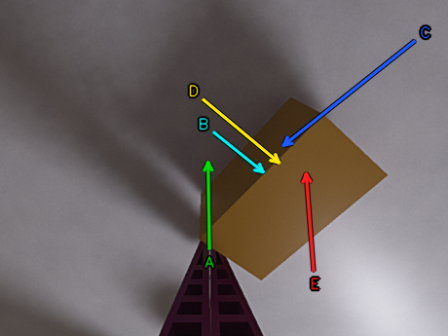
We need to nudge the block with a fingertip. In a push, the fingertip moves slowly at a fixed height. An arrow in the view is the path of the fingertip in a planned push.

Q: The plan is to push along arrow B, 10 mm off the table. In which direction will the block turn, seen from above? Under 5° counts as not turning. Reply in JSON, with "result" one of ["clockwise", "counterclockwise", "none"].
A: {"result": "none"}

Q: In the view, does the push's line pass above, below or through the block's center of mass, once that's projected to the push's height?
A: Through it

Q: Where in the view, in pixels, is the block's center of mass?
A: (276, 186)

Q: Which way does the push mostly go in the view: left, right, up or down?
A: right

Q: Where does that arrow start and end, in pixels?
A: From (213, 132) to (263, 171)
